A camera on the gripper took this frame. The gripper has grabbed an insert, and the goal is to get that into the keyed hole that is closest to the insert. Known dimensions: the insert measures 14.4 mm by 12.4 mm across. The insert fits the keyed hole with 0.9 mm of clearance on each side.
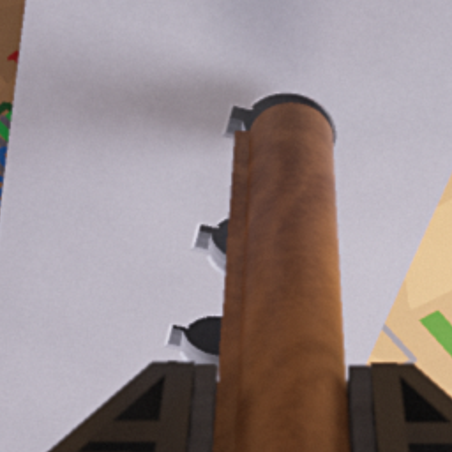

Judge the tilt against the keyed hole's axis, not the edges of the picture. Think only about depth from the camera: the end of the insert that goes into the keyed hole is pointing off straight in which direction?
Away from the camera
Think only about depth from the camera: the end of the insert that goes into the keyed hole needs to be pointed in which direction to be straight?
Toward the camera
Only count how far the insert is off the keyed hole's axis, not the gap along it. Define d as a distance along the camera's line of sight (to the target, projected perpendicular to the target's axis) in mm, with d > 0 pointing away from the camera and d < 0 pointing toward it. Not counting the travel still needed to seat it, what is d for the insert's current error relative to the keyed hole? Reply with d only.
-4.2
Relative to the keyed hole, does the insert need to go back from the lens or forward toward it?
Back from the lens, 4.2 mm.
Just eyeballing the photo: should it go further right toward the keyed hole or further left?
It should go further left.
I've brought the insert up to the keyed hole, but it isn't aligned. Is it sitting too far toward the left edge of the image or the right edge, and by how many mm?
The right edge, 0.7 mm
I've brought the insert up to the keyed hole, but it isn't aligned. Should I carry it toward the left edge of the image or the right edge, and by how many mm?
The left edge, 0.7 mm
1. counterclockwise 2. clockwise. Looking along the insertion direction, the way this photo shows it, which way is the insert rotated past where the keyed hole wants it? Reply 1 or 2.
1
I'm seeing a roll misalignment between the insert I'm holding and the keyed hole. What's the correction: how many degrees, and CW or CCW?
15° CW
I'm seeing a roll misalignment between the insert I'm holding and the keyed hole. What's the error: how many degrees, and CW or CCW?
15° CCW
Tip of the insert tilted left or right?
Left
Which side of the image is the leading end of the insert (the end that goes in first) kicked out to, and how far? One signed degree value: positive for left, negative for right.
2°
